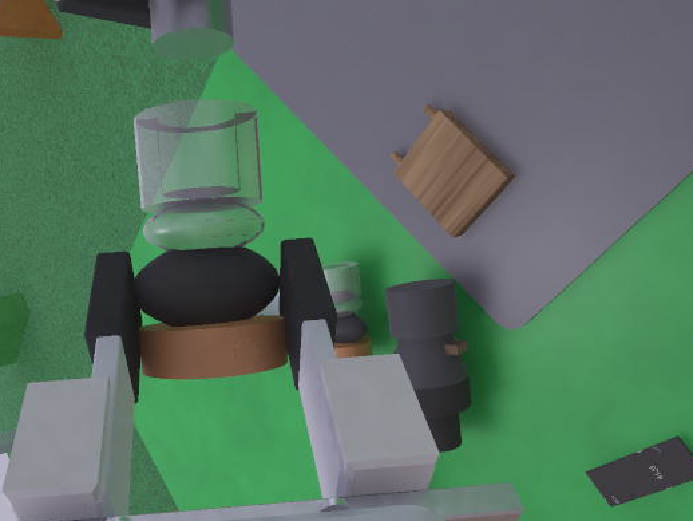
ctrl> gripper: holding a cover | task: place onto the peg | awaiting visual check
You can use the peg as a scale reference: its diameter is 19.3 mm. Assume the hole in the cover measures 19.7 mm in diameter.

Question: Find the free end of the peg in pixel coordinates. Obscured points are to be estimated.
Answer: [193, 45]
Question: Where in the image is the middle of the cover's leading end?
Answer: [195, 117]
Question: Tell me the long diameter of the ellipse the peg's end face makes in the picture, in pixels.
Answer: 81
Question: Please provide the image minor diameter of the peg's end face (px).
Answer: 32
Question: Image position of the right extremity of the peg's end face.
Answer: [233, 43]
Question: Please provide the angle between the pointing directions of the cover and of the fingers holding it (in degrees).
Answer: 54
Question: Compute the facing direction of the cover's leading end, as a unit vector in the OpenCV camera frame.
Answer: [-0.07, -0.99, -0.12]
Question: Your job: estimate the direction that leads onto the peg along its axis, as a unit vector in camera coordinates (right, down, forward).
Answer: [-0.06, -0.99, -0.12]
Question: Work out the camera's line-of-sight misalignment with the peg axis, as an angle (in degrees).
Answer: 70
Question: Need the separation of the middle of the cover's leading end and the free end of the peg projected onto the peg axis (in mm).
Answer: 15.3
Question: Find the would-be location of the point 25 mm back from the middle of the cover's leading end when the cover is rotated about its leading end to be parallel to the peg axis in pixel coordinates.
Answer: [202, 220]
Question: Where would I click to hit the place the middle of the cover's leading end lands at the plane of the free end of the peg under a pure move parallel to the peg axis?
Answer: [191, 52]
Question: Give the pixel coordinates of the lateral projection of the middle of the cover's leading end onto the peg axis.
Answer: [197, 112]
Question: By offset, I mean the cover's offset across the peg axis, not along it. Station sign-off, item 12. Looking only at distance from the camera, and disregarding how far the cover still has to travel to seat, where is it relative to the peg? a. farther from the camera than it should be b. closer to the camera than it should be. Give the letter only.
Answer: a
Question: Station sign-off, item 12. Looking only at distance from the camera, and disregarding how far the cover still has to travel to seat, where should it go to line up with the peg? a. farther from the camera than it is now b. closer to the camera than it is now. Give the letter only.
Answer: b
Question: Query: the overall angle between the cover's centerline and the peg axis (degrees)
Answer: 1
